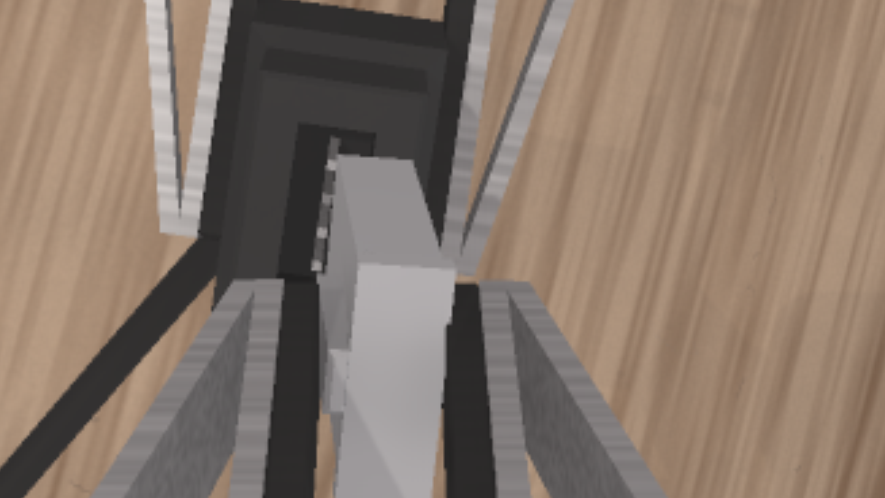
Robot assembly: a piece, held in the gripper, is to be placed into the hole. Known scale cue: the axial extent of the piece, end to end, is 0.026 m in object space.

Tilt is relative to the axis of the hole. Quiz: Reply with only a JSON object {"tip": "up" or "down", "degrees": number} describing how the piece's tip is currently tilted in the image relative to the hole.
{"tip": "up", "degrees": 4}
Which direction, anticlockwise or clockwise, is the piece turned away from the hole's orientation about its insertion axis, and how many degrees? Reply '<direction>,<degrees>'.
anticlockwise,3
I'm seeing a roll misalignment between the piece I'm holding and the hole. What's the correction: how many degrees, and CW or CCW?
3° CW
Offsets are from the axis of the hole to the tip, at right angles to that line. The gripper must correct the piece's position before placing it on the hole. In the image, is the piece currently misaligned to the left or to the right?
To the right
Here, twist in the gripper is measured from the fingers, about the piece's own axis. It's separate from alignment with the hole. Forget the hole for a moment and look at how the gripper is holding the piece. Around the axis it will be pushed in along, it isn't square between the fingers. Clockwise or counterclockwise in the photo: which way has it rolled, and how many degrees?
clockwise, 5 degrees
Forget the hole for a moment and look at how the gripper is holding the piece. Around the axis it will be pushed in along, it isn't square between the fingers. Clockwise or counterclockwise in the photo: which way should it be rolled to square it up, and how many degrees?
counterclockwise, 5 degrees
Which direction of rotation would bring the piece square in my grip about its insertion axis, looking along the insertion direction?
Counterclockwise
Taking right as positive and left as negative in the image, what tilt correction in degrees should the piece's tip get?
4°
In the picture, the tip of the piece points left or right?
left
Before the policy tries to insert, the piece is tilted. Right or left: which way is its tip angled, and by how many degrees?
Left, 4 degrees
